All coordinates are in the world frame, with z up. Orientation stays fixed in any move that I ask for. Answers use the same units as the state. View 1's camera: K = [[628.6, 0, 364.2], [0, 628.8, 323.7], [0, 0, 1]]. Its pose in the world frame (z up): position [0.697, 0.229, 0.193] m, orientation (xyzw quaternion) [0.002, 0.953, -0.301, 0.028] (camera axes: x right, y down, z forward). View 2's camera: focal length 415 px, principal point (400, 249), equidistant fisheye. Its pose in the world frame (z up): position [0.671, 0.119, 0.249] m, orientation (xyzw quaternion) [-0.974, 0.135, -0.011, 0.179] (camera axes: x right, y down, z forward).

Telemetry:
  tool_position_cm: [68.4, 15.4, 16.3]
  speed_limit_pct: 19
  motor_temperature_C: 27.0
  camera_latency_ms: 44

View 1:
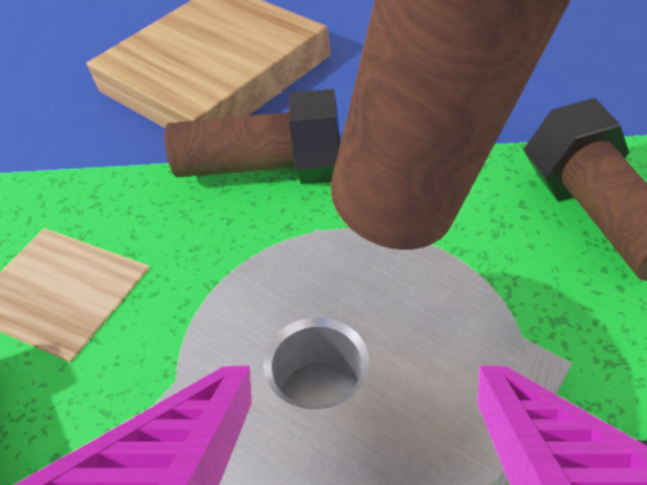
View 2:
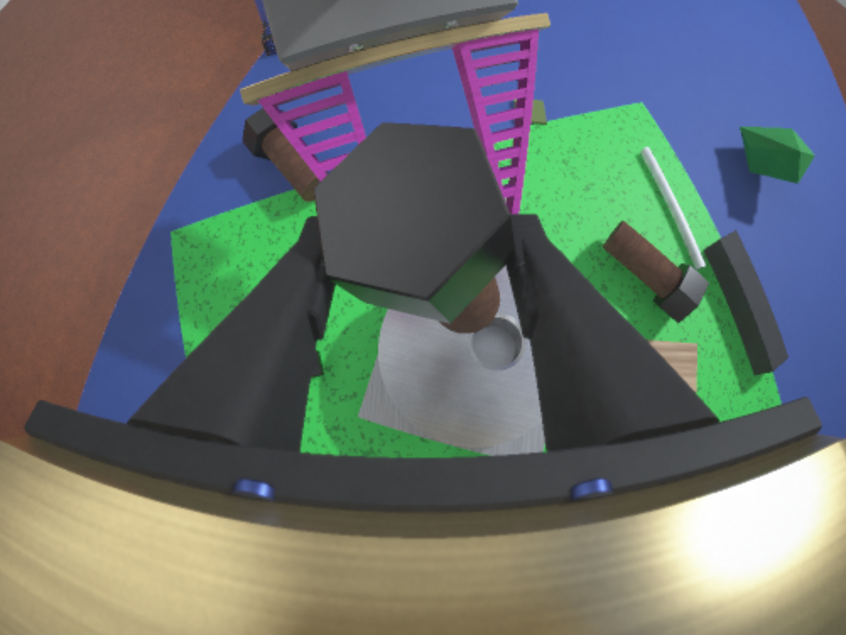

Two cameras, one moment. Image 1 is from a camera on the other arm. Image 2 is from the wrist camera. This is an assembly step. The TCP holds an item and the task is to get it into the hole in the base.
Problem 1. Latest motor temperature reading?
27.0 C
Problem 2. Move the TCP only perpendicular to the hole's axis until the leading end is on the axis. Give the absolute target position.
[70.2, 14.6, 16.5]
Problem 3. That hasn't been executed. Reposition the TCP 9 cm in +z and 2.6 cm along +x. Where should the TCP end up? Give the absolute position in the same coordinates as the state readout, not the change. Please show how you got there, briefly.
Now at [68.4, 15.4, 16.3]
Move by [2.6, 0.0, 9.0]
x: 68.4 + 2.6 = 71.0
y: 15.4 + 0.0 = 15.4
z: 16.3 + 9.0 = 25.3
Answer: [71.0, 15.4, 25.3]
